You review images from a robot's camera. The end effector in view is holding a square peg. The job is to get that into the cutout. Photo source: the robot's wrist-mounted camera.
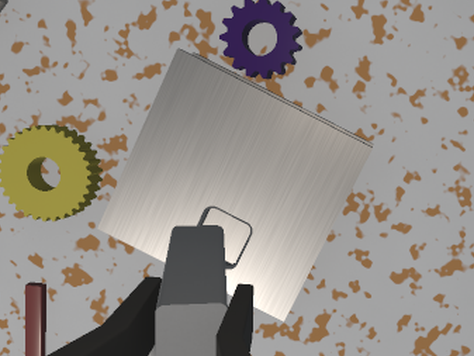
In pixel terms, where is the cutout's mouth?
(220, 237)
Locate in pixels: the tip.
(197, 249)
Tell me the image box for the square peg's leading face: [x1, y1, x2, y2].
[171, 225, 223, 273]
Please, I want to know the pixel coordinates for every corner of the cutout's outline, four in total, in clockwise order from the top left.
(208, 206), (252, 227), (232, 269), (189, 247)
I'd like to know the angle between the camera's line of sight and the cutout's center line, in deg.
19.9 deg
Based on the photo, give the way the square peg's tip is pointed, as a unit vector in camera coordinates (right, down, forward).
[-0.23, -0.27, 0.94]
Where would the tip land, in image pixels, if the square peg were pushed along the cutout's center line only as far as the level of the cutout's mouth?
(213, 237)
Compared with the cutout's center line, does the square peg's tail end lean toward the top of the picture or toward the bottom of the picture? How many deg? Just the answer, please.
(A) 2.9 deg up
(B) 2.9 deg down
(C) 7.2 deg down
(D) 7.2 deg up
C
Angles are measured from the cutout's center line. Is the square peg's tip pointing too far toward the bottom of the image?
No
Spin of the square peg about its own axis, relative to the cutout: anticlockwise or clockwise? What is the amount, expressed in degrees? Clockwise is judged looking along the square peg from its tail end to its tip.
anticlockwise, 23.6 deg
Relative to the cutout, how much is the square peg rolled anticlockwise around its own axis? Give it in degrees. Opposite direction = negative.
23.6
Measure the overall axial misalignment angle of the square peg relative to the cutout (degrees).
17.2 deg
